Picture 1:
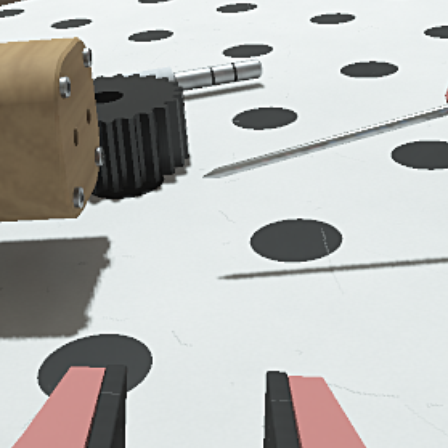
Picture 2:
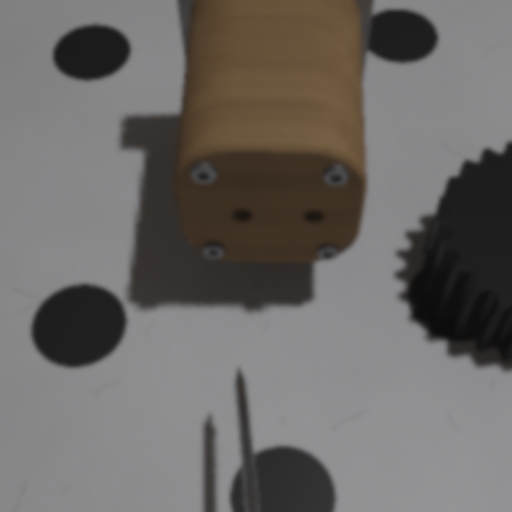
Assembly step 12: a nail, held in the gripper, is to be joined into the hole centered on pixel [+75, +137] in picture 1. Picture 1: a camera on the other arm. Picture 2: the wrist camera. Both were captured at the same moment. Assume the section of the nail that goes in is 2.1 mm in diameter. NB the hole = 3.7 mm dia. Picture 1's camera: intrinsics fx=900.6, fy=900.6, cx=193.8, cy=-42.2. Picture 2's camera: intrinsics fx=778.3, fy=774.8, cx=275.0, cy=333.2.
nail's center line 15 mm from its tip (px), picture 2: (246, 444)
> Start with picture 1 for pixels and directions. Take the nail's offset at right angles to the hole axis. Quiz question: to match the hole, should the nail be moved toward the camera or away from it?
Toward it
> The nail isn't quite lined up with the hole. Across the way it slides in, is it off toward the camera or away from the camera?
away
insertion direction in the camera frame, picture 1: [-0.99, 0.08, 0.10]
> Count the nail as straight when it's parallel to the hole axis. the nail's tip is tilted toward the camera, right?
yes
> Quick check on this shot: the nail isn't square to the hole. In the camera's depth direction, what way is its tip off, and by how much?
Toward the camera, 3°
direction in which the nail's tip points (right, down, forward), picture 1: [-0.96, 0.27, 0.00]
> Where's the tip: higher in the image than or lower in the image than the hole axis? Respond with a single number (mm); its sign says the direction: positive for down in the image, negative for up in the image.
9.2
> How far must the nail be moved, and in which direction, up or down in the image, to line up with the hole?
9.2 mm up
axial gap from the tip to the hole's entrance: 24.5 mm
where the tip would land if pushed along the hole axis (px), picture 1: (81, 183)
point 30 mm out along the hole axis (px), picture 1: (225, 128)
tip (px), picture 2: (238, 367)
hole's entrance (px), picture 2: (241, 215)
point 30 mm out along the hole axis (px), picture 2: (233, 372)
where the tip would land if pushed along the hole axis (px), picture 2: (244, 247)
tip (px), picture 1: (202, 177)
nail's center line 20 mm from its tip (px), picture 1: (299, 150)
